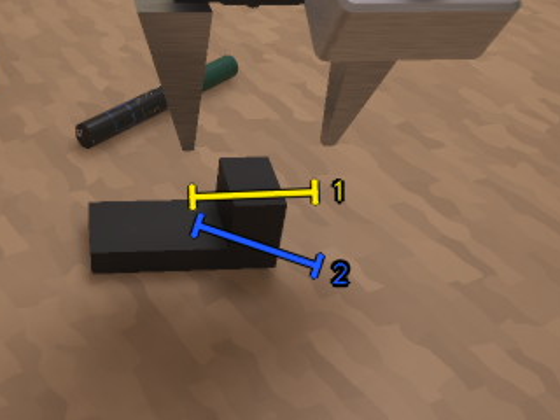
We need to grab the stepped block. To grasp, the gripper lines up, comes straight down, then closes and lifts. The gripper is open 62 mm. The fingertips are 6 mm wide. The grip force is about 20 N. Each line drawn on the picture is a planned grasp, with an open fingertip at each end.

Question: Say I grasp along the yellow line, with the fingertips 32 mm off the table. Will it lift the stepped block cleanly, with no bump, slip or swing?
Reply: Yes
